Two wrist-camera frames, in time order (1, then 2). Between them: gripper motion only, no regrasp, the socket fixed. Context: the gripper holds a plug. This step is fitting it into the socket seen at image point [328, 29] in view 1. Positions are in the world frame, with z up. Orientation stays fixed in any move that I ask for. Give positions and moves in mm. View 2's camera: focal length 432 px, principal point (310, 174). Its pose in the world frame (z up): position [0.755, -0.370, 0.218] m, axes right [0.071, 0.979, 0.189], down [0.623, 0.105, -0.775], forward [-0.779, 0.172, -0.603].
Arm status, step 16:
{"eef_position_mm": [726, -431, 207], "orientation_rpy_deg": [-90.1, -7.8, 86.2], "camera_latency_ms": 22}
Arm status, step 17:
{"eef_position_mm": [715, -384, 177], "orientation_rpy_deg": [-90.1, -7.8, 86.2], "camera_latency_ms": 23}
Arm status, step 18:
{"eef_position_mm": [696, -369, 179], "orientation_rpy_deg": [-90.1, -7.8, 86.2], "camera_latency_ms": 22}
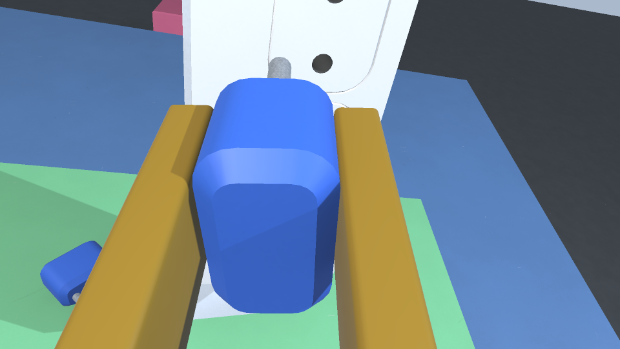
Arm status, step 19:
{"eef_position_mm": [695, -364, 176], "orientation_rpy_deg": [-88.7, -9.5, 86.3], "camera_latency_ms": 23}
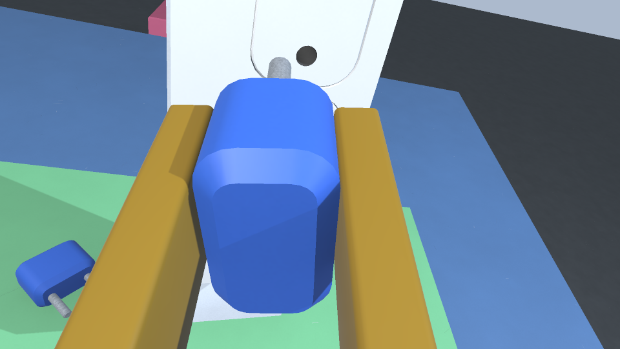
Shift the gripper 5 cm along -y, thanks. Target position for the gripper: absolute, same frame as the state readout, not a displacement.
[695, -414, 176]

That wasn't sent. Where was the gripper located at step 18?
[696, -369, 179]

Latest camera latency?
23 ms
